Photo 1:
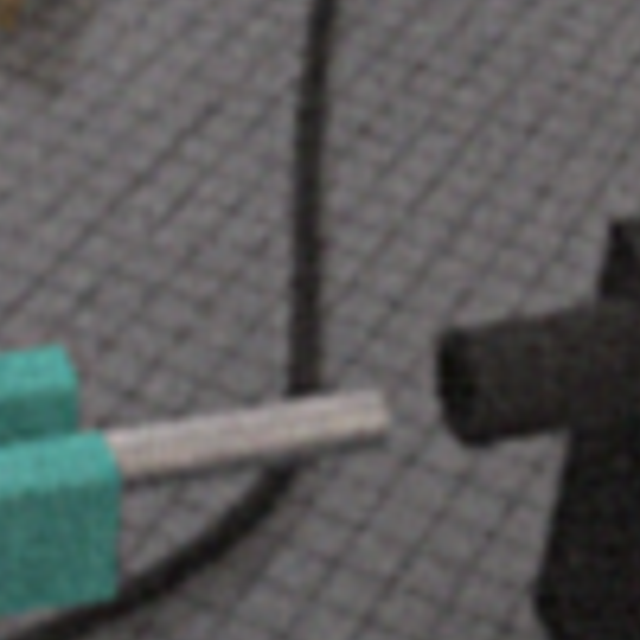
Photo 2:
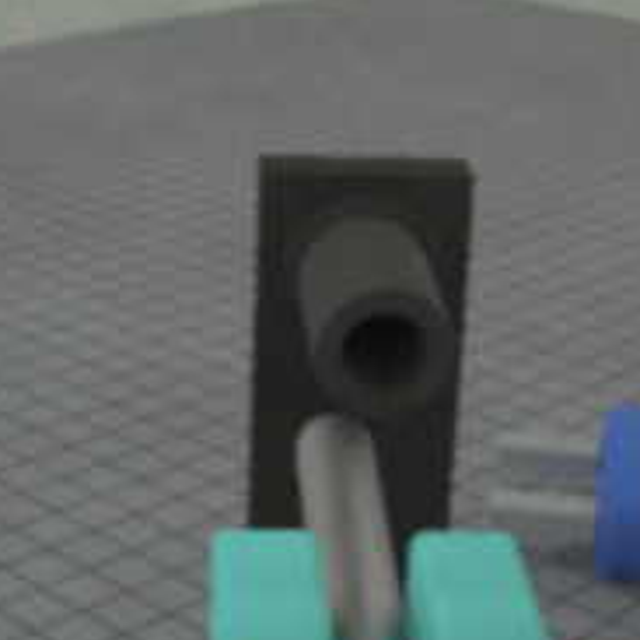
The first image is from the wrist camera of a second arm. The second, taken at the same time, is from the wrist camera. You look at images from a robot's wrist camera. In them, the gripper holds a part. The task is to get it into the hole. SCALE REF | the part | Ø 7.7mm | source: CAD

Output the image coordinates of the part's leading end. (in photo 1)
(377, 418)

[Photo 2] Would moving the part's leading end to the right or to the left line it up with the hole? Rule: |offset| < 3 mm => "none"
Right

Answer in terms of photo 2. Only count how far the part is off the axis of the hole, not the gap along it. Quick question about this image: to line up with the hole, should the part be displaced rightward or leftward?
It should be displaced rightward.

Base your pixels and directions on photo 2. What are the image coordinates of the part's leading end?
(334, 448)

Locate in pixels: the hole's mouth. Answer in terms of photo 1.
(457, 389)

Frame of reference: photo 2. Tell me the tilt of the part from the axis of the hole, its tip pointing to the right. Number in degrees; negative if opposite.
1

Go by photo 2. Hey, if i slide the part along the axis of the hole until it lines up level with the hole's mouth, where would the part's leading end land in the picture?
(329, 419)

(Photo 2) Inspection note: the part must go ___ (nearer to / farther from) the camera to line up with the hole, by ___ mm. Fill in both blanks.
Nearer to, 5.8 mm

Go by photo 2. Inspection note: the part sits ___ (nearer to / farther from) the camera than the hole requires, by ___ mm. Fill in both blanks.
Farther from, 5.8 mm

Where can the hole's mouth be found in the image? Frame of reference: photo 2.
(384, 355)

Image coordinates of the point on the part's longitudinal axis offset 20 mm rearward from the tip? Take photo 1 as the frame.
(225, 444)

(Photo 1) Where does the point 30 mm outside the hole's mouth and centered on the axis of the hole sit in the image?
(226, 430)

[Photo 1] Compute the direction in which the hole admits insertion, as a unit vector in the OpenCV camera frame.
[0.94, -0.13, 0.30]

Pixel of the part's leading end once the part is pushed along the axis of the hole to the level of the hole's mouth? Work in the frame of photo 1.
(432, 408)

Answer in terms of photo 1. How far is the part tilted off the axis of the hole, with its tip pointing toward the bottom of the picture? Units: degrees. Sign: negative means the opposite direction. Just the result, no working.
0

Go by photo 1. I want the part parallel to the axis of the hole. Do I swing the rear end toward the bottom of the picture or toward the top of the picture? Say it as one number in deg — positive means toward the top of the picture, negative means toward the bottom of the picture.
0
